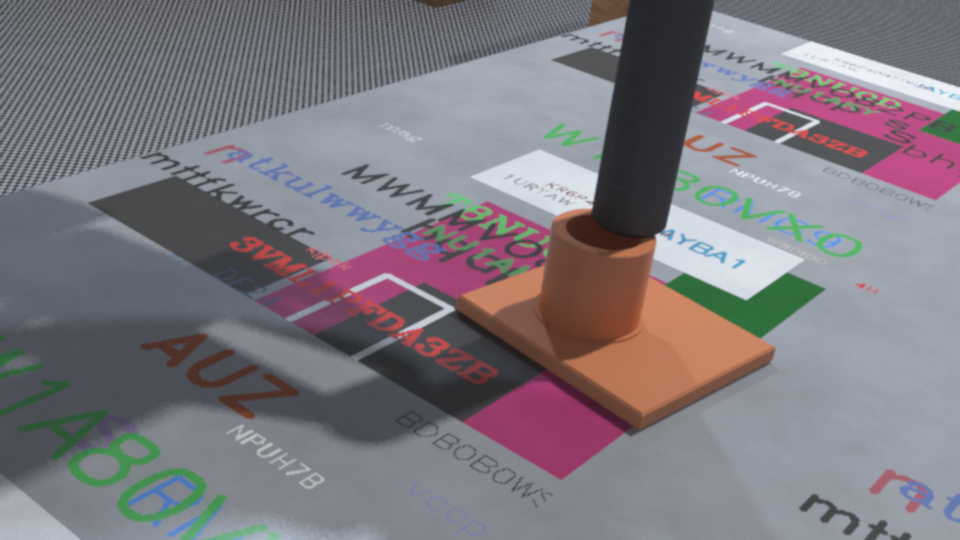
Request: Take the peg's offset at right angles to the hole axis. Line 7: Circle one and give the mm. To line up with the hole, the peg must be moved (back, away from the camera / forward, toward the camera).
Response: Forward, toward the camera, 12.5 mm
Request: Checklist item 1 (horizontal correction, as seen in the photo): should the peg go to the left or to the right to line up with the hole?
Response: Left
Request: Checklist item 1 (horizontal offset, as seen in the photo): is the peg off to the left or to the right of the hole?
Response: Right
